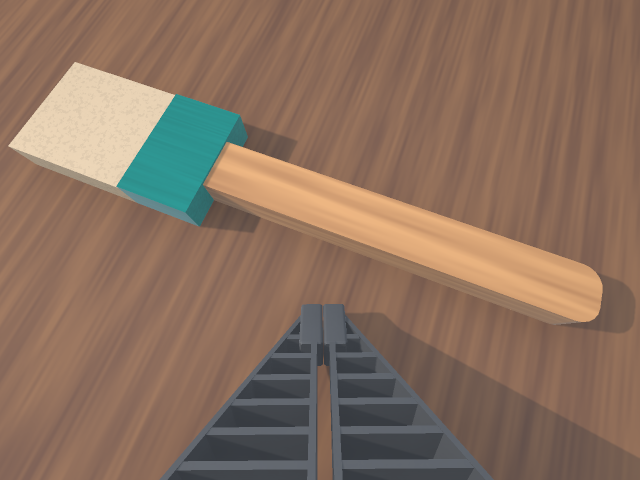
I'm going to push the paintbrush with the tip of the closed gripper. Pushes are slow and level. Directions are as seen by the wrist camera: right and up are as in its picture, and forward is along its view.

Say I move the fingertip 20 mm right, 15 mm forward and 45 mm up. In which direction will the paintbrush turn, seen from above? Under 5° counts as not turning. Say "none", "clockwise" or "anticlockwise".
anticlockwise

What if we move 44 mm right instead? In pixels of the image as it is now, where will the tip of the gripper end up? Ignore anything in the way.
[461, 315]
